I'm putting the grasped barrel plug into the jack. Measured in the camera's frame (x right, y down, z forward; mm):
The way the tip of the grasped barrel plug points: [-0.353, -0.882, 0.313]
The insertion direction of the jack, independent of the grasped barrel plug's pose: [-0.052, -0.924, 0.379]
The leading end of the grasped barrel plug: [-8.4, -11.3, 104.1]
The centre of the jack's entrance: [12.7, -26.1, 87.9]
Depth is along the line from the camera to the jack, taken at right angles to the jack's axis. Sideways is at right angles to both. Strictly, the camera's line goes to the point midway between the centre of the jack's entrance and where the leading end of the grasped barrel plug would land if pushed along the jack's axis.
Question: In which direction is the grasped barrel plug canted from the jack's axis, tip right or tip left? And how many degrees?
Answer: left, 17 deg

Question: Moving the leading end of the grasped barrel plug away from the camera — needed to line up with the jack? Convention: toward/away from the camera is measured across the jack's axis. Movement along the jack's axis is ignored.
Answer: no

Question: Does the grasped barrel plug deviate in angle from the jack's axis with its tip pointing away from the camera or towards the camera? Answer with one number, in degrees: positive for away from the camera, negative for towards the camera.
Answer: -4

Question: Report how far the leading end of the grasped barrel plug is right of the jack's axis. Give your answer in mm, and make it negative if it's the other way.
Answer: -22.7
